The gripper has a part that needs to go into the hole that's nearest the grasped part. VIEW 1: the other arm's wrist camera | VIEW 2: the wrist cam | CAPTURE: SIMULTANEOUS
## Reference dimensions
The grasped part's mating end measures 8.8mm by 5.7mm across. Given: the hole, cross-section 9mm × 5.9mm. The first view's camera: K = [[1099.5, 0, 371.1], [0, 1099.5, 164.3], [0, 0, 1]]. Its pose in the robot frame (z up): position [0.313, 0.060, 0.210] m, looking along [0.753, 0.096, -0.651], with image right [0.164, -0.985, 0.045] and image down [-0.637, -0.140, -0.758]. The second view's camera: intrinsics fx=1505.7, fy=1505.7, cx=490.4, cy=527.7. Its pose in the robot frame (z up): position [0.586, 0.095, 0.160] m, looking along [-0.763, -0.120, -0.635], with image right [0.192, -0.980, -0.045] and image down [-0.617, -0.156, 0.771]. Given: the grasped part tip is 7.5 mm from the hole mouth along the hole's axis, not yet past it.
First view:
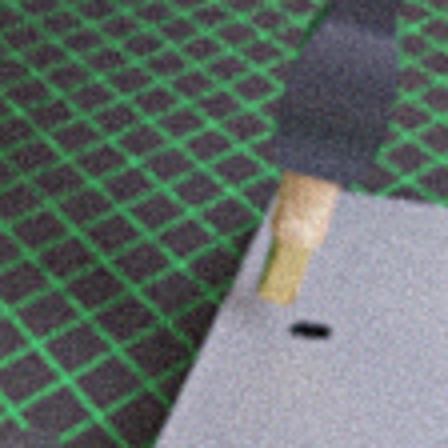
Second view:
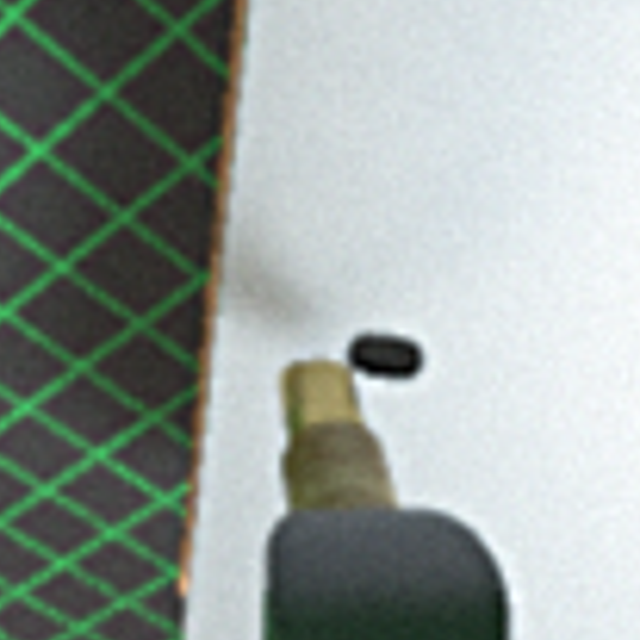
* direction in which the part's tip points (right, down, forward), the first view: [-0.29, 0.84, 0.45]
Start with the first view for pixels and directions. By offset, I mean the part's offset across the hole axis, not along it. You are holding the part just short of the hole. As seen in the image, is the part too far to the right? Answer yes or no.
No
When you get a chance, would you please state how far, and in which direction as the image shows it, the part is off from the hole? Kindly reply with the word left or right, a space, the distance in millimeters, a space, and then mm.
left 7.5 mm
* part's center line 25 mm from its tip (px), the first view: [307, 194]
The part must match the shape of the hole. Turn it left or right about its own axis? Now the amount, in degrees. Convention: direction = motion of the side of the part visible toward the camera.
5° left
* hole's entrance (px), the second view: [386, 357]
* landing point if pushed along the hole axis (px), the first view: [274, 324]
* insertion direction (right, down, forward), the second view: [0.00, -0.61, 0.79]
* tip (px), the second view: [314, 379]
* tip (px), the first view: [276, 295]
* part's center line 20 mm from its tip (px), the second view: [338, 484]
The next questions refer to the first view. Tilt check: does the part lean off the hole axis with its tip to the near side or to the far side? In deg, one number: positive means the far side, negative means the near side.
+1
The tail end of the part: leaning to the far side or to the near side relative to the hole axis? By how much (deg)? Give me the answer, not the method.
1° to the near side
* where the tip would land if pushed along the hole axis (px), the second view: [320, 345]
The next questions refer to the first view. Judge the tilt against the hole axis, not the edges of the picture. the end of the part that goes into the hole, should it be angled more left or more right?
right
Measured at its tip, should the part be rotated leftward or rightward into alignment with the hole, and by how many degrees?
Rightward, 12°
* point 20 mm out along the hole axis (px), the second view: [375, 455]
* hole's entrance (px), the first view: [310, 330]
